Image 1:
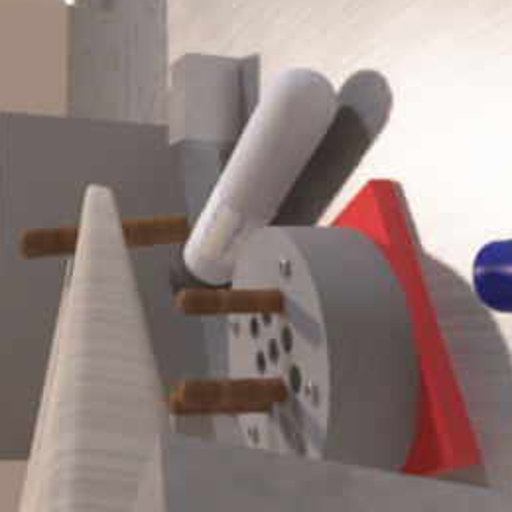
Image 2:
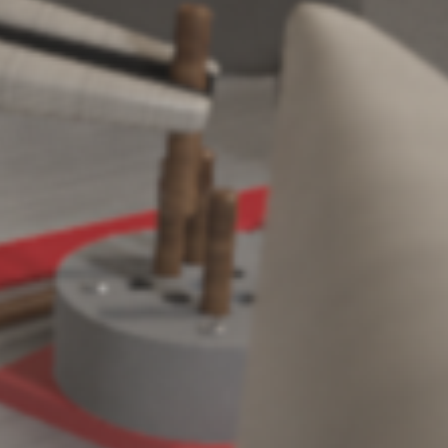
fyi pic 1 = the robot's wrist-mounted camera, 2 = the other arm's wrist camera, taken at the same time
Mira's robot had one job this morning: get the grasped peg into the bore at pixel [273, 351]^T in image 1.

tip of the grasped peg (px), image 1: (188, 227)
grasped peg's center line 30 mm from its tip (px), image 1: (56, 241)
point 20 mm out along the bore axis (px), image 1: (200, 353)
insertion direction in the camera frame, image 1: [0.99, 0.02, 0.17]
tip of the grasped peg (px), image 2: (178, 215)
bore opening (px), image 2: (203, 285)
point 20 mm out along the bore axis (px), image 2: (210, 198)
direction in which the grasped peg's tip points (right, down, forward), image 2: [-0.09, 0.96, 0.25]
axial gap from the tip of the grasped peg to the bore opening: 29.9 mm
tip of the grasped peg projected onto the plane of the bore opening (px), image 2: (168, 361)
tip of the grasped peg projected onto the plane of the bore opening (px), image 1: (311, 228)
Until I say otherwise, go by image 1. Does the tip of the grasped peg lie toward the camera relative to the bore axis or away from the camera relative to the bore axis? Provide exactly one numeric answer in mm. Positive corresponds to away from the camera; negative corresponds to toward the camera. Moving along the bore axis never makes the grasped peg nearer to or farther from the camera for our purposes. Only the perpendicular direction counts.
-26.8
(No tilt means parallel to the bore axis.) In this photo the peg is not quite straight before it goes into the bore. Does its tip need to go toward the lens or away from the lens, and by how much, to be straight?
Away from the lens, 5°
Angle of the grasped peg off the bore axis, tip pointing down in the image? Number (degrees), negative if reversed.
-6
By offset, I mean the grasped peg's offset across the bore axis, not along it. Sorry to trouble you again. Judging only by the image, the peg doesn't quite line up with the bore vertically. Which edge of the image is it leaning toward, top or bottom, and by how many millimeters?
Top, 30.0 mm
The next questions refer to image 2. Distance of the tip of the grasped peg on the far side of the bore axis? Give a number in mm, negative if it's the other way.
-39.8
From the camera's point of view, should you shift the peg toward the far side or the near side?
The far side
